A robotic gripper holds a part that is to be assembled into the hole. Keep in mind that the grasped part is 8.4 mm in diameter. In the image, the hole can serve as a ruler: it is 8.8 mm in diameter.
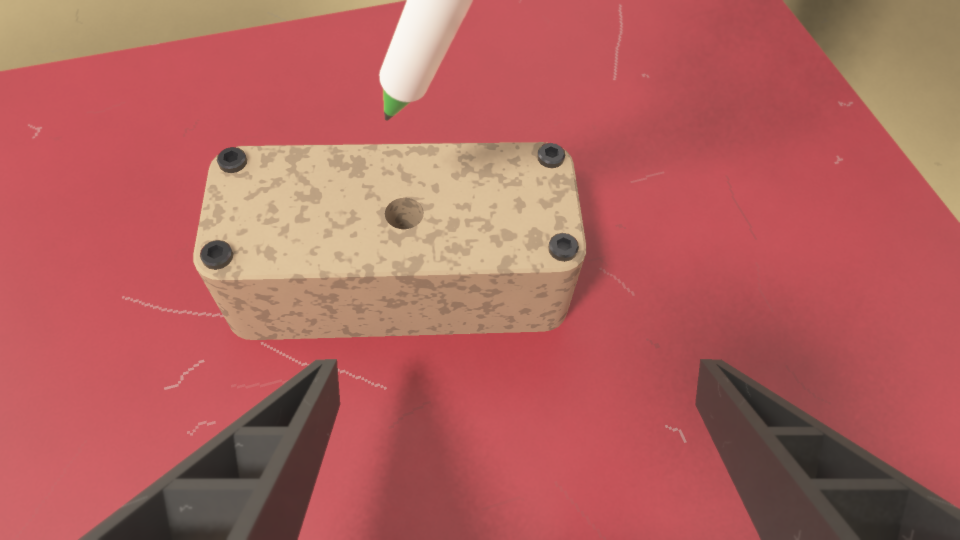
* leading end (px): (386, 118)
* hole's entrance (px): (404, 213)
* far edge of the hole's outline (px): (402, 197)
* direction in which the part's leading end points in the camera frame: [-0.34, 0.30, 0.89]

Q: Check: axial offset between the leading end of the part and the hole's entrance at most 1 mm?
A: no
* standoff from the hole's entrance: 0.0319 m
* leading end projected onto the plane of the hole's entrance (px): (396, 217)
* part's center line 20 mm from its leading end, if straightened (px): (378, 33)

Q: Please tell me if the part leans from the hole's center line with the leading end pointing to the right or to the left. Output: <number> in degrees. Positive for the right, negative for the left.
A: -15

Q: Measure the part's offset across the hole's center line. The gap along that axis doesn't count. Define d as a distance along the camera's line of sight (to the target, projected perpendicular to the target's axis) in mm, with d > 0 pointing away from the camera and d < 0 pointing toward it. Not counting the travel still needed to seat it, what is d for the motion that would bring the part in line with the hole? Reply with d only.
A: 1.0

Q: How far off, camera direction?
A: 1.0 mm too close to the camera.

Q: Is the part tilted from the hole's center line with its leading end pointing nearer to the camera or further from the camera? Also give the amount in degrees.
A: 15° further
